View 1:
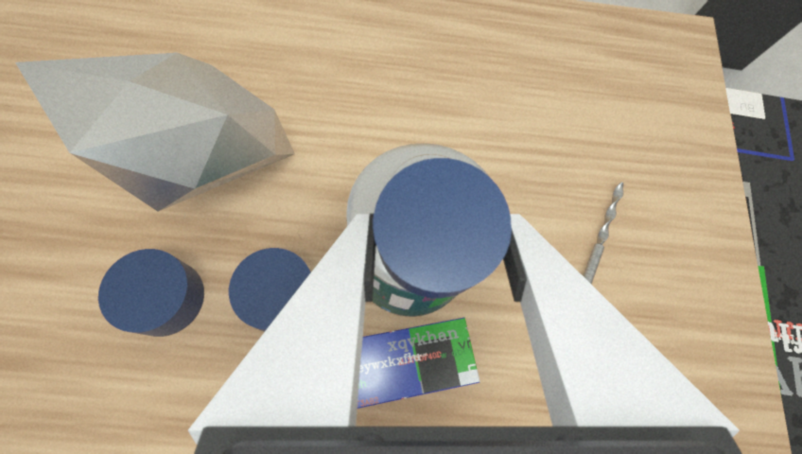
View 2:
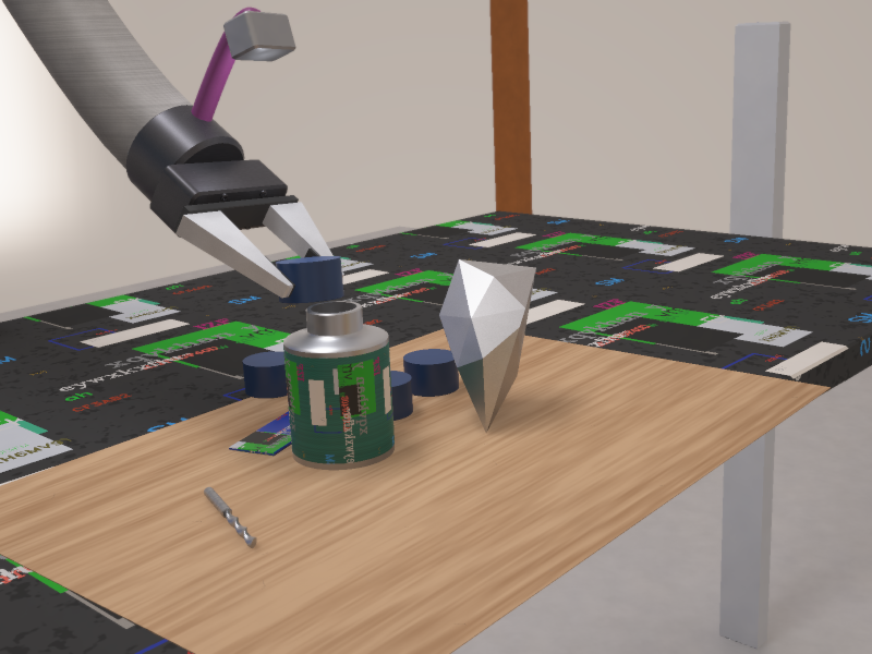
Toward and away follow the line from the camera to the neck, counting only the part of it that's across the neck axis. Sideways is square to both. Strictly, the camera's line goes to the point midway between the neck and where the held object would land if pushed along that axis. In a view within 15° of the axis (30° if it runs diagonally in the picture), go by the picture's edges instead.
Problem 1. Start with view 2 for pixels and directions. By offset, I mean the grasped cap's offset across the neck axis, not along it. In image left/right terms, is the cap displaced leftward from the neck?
Yes
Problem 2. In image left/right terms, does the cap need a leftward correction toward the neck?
No
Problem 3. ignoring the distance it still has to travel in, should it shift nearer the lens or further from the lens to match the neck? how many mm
nearer the lens, 11.8 mm
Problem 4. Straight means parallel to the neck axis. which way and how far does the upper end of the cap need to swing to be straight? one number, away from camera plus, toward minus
-7°
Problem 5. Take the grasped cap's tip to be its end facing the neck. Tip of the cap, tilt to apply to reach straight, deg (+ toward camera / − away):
-7°
